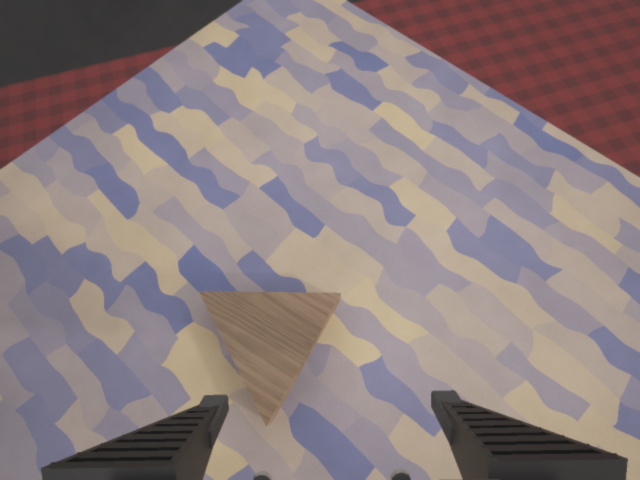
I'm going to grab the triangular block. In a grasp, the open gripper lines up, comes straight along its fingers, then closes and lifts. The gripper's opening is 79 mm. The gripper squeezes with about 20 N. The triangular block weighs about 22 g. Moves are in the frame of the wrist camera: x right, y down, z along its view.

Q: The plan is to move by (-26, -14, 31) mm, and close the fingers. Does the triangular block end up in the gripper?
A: No
